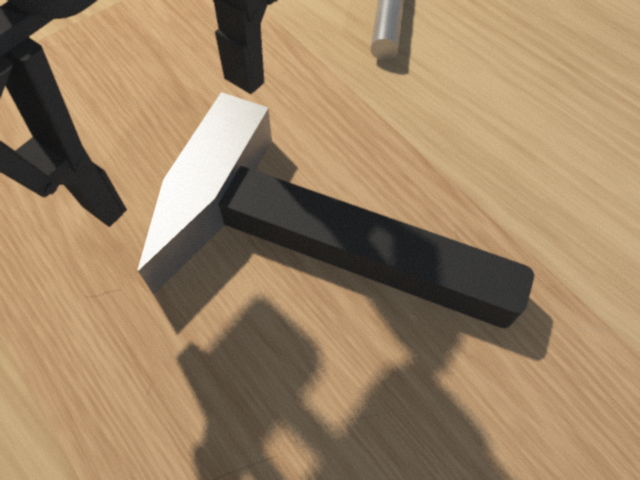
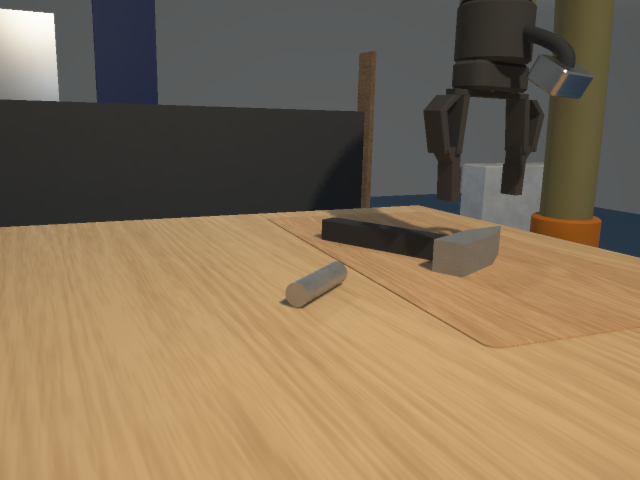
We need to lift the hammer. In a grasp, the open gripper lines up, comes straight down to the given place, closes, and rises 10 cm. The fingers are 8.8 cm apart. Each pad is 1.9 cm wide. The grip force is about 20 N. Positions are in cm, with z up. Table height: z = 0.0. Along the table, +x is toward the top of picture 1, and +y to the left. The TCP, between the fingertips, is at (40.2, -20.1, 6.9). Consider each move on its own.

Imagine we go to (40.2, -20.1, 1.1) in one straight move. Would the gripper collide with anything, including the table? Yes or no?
Yes

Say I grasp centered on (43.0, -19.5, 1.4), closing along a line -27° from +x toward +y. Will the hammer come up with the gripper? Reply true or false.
false

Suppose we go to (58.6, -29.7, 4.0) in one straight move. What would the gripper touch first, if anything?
Nothing

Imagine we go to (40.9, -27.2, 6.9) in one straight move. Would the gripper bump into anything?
No.

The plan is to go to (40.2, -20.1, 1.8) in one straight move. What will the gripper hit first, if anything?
The hammer
